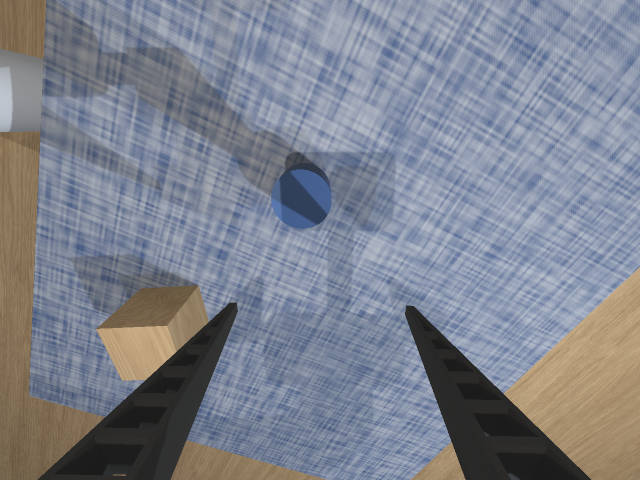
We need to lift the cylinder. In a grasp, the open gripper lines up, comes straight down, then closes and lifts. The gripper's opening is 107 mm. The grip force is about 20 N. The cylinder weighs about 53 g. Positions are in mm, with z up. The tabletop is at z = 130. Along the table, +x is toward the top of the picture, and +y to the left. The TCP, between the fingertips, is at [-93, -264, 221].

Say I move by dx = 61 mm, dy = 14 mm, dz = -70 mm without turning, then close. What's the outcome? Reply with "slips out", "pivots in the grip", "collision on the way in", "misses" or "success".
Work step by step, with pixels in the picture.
Open fingertips: [236, 188] and [372, 190]
Their height above the table: 22 mm
Way in: clear.
The fingers overlap it by 15 mm from their tips.
Width at the pads: 44 mm
Once gripped, the pads press on it head-on.
Weight: about 53 g
Center of mass: [303, 194], 5 mm horizontally from the middle of where it's gripped
The pads can hold that.
Answer: success
